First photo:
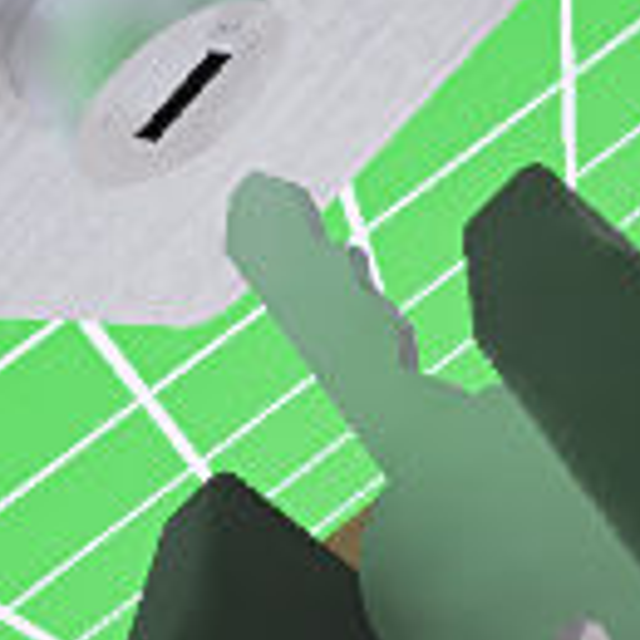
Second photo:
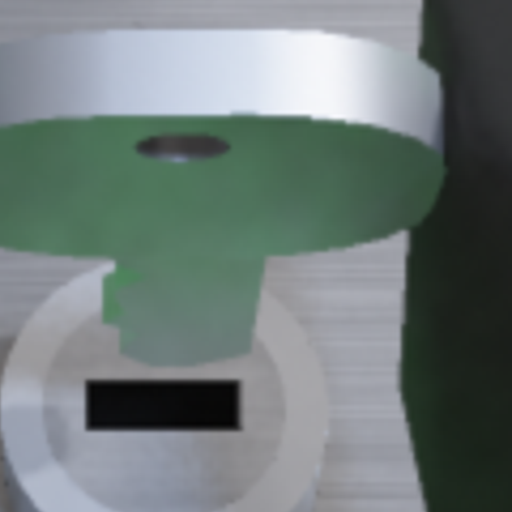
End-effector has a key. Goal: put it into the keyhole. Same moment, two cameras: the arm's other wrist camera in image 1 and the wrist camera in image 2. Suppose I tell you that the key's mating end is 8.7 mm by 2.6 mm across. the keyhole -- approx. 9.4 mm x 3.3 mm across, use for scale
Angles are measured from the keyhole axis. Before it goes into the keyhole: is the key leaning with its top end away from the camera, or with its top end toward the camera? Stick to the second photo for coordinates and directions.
toward
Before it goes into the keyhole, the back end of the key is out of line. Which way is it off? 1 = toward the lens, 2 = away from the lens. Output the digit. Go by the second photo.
1
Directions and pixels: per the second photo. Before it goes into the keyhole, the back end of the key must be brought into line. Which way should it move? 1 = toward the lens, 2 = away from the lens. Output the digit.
2
